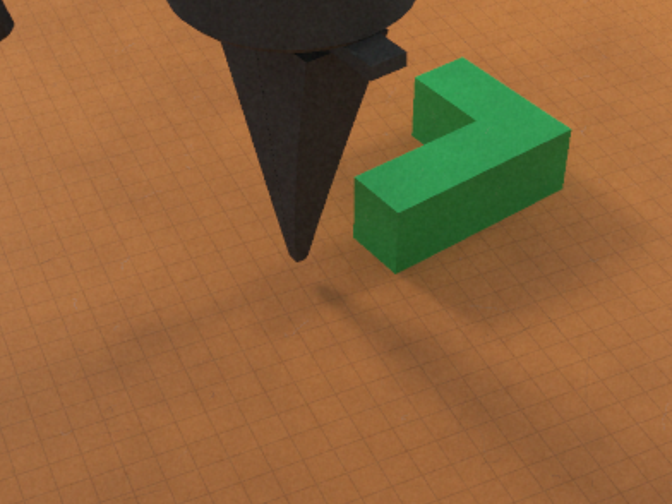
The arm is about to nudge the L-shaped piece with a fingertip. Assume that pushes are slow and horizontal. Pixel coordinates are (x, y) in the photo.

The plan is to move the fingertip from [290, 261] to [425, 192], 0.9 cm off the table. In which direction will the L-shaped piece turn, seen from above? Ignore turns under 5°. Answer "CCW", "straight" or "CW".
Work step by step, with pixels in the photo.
In the photo, it goes mostly right.
The center of mass is at [464, 162]. Projected to the push's height, it's at [463, 174].
The push's line passes through the center of mass.
Pushing right, through the center of mass, slides it with almost no turn.
Answer: straight
